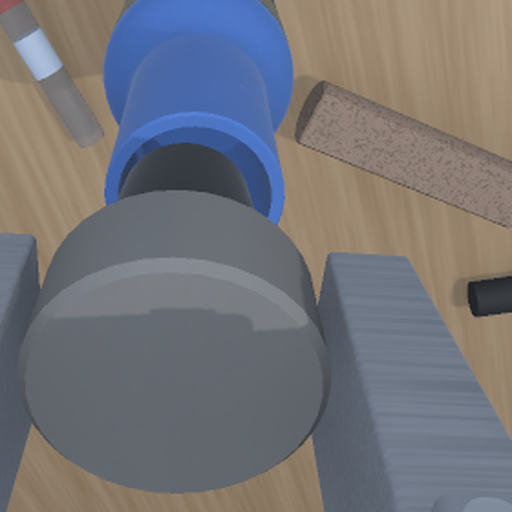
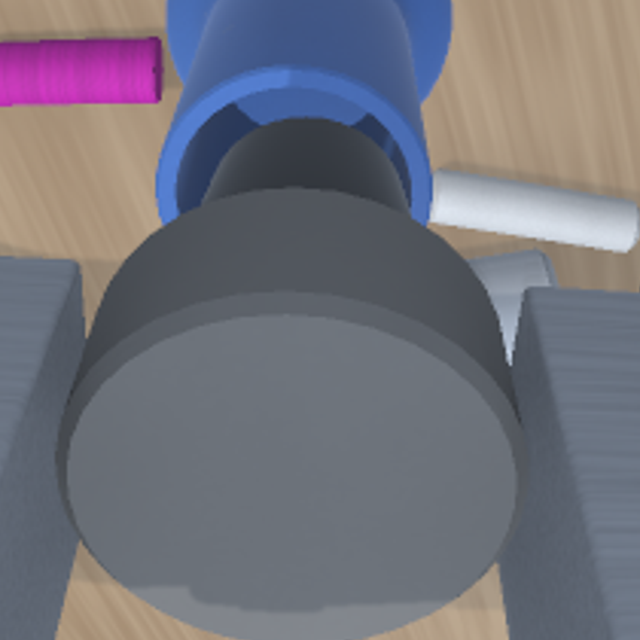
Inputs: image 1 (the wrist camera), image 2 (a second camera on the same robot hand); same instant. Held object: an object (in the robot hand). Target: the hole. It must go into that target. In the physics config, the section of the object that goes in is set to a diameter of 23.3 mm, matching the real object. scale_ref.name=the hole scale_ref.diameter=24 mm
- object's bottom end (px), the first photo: [186, 201]
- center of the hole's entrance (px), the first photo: [194, 199]
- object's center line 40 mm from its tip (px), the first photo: [176, 377]
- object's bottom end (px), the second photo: [306, 206]
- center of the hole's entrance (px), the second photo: [293, 197]
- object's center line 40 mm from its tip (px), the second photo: [291, 476]
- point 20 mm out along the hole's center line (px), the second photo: [284, 305]
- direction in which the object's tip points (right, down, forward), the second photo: [-0.02, -0.54, 0.84]
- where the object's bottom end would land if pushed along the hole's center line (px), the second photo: [306, 200]
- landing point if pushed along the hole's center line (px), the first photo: [186, 197]
